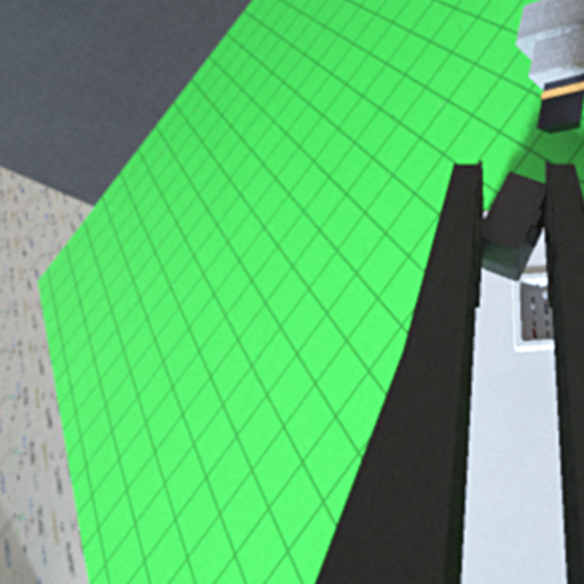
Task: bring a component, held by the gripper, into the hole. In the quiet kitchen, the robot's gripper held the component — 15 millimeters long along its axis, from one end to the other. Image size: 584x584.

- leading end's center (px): (513, 247)
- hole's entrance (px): (538, 308)
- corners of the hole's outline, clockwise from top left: (518, 280), (555, 277), (560, 338), (521, 341)
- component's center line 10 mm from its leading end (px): (513, 223)
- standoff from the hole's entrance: 18.3 mm
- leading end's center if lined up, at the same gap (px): (531, 273)
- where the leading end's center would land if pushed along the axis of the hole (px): (522, 284)
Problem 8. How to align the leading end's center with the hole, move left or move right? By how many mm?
2.6 mm right
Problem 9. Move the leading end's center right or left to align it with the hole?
right
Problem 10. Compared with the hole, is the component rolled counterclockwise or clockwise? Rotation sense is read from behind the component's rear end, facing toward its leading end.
clockwise
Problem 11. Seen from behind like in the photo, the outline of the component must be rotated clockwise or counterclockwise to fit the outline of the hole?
counterclockwise
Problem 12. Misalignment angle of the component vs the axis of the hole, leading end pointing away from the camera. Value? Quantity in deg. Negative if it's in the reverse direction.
0
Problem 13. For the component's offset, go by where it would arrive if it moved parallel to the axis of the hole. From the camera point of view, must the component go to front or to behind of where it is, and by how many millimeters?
To front, 6.9 mm
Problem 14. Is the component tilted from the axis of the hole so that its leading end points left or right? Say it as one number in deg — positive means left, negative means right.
6
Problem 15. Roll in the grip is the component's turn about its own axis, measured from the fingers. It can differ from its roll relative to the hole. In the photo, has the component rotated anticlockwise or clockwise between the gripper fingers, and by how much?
It has rotated 23° clockwise between the fingers.
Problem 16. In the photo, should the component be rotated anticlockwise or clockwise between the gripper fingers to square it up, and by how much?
It should be rotated 23° anticlockwise between the fingers.
